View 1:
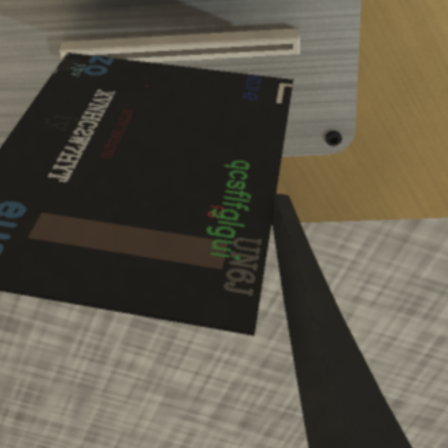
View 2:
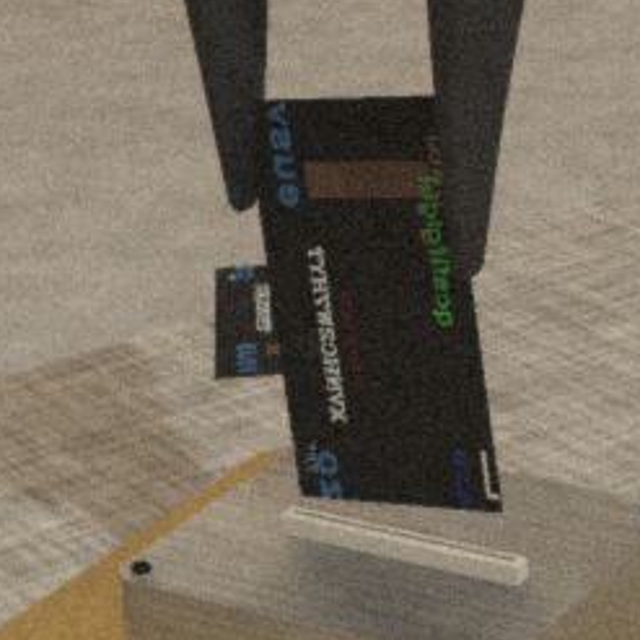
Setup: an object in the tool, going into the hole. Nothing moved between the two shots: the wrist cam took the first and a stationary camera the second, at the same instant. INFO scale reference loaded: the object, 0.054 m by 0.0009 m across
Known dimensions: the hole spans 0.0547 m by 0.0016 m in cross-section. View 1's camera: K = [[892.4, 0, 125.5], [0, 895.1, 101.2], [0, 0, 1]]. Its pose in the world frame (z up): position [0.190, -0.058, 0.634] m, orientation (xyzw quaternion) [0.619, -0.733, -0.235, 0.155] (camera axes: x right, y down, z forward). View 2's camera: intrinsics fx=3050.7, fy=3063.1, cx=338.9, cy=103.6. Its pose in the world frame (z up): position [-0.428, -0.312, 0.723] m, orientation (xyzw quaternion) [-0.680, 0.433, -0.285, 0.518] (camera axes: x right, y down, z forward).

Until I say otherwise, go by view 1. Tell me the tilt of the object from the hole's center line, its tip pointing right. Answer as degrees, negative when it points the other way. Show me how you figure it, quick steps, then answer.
Tip at x=177, y=66
50 mm back along its center line: x=130, y=178
If it were straight, that would be at x=173, y=201
The difference has a component of 44.2 px left
At about 5.33 px/mm, that's 44.2 / 5.33 = 8.3 mm
Its tail end leans asin(8.3 / 50) = 10° that way, so its tip points right
=> 10
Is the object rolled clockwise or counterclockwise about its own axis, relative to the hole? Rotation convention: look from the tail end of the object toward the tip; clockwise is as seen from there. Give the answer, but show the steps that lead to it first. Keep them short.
Across its tip, its midline runs from x=73, y=54 to x=287, y=80
Matched to the hole, that would run from x=73, y=64 to x=288, y=68
So it's rolled about 6° clockwise
=> Clockwise
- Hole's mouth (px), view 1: x=178, y=52
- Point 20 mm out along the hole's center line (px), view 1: x=177, y=97
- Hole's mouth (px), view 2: x=401, y=534
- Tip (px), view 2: x=399, y=504
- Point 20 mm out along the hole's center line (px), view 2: x=395, y=446
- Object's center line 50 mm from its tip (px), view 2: x=366, y=269
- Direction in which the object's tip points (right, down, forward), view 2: [0.14, 0.98, 0.13]
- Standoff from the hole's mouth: 6.9 mm
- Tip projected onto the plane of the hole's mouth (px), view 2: x=400, y=534
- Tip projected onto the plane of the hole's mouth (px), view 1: x=178, y=52
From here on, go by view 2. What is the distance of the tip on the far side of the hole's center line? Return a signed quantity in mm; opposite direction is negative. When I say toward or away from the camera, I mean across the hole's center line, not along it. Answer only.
0.2
